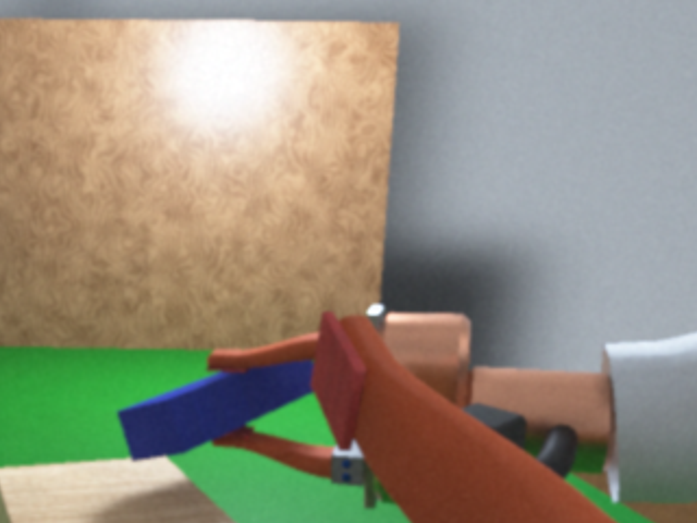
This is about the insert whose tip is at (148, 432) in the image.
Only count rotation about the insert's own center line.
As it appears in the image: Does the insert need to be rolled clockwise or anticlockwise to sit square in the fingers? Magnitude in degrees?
19 deg clockwise
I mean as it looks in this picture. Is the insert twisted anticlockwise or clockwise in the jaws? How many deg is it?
19 deg anticlockwise
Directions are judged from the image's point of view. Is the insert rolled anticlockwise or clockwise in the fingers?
anticlockwise
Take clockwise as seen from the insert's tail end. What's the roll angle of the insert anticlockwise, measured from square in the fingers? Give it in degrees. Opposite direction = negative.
-19
